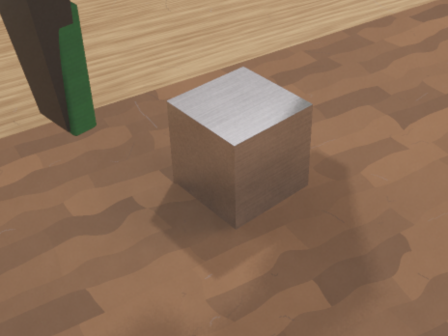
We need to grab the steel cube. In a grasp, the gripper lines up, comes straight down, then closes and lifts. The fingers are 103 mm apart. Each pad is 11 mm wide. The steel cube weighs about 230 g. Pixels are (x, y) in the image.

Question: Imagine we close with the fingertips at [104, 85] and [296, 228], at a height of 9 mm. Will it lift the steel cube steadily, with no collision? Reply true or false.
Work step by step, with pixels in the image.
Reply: Way in: clear.
The fingers overlap it by 22 mm from their tips.
Width at the pads: 31 mm
Once gripped, the pads press on it head-on.
Weight: about 230 g
Center of mass: [239, 144], 8 mm horizontally from the middle of where it's gripped
The pads can hold that.
Answer: true
